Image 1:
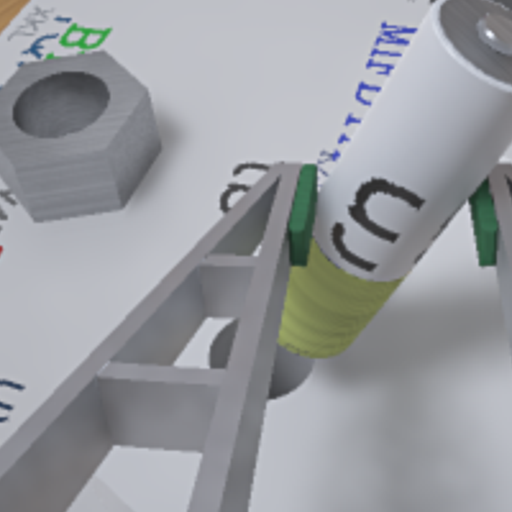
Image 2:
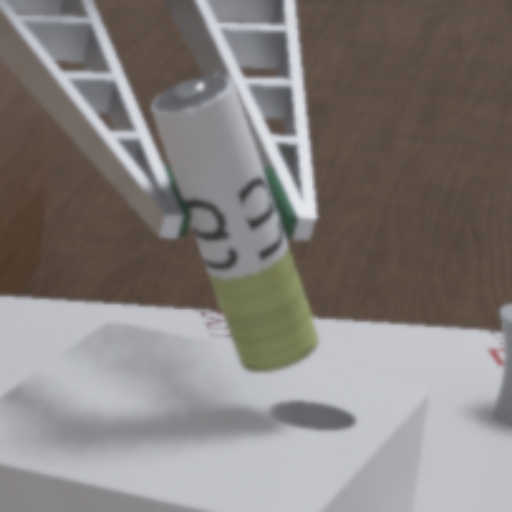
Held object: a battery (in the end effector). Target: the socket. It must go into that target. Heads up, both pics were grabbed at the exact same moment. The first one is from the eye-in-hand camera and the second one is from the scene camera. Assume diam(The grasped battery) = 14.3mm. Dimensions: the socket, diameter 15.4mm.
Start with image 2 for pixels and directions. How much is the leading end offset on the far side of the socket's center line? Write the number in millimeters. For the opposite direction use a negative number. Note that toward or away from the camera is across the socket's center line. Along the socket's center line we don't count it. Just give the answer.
-2.6
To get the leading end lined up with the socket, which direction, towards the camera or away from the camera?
away
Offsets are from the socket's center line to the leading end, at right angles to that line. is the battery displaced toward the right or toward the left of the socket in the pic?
toward the left
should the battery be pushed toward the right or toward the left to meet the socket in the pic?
toward the right
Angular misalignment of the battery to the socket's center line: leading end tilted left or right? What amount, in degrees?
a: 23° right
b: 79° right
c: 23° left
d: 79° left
a
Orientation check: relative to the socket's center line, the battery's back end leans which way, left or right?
left
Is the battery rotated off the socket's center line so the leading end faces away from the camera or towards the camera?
away
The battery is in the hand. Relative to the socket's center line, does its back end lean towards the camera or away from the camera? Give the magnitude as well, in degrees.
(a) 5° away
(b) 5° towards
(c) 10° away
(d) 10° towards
d
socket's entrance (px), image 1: (261, 354)
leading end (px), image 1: (306, 313)
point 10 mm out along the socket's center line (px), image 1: (253, 315)
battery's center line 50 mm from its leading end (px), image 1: (498, 39)
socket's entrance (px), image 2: (312, 415)
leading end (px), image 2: (280, 353)
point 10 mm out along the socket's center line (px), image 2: (319, 360)
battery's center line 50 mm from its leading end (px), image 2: (191, 93)
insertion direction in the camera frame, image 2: [-0.10, 0.96, 0.26]
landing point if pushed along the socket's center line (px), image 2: (272, 415)
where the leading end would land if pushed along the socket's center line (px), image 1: (312, 358)
